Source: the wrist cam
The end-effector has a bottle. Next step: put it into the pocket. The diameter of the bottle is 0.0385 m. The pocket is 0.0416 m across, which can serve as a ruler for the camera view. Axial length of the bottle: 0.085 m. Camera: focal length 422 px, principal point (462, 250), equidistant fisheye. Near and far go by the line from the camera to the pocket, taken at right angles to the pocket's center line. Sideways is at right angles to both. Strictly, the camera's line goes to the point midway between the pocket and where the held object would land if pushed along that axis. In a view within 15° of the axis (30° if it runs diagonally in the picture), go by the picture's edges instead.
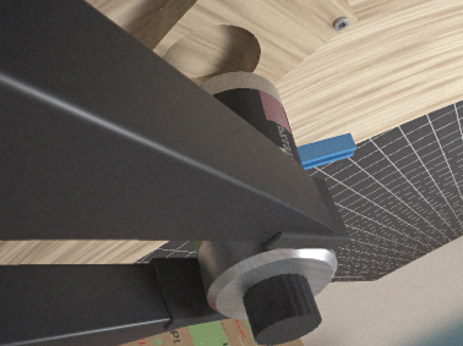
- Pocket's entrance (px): (209, 65)
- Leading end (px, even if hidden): (230, 111)
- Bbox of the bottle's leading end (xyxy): [185, 73, 275, 144]
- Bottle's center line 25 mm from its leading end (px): (240, 160)
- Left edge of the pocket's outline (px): (159, 85)
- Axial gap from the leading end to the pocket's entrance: 21.0 mm
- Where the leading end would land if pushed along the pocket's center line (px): (218, 70)
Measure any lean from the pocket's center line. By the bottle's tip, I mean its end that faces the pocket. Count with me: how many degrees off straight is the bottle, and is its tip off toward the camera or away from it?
13 degrees, away from the camera.
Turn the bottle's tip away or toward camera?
toward
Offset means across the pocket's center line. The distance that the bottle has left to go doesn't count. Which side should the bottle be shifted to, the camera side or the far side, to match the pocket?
The camera side, 4.3 mm.
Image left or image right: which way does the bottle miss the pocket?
Image right
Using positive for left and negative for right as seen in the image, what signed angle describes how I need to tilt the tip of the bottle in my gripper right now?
5°
